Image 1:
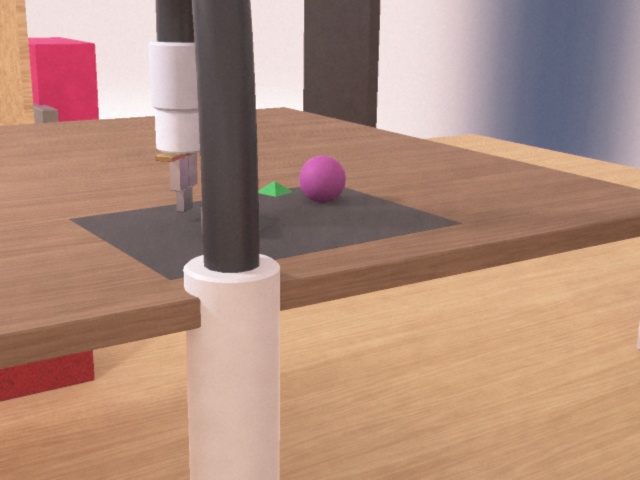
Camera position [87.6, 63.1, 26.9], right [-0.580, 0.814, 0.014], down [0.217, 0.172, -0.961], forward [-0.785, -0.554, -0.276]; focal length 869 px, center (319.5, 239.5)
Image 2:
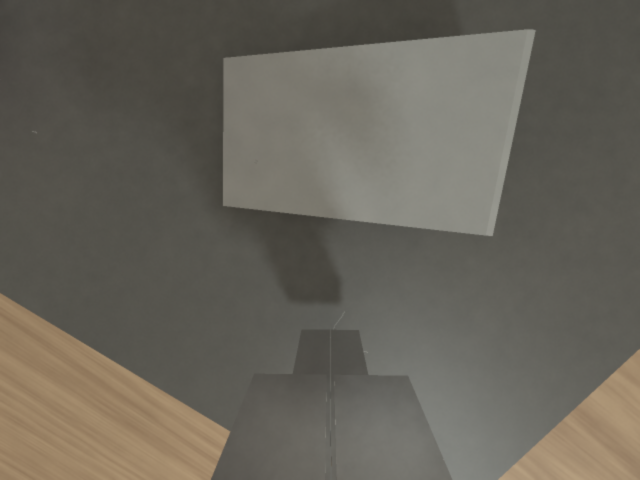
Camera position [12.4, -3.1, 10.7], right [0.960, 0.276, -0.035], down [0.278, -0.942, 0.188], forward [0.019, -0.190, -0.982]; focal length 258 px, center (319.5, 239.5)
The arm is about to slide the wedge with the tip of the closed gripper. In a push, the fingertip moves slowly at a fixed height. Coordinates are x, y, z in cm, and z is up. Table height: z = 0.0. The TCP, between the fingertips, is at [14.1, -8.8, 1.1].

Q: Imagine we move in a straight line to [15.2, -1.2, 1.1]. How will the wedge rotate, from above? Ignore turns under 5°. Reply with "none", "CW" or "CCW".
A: CCW
